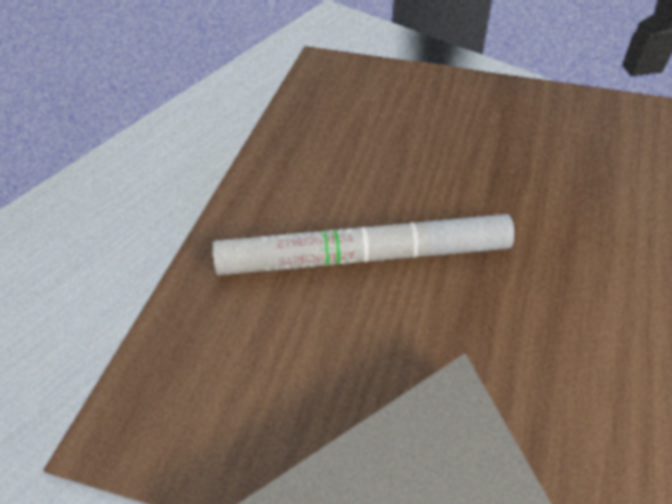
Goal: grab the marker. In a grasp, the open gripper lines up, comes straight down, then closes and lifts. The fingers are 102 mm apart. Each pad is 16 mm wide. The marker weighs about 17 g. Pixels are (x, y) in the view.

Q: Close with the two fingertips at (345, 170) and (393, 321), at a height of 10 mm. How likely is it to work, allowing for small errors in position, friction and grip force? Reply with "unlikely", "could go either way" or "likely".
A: could go either way
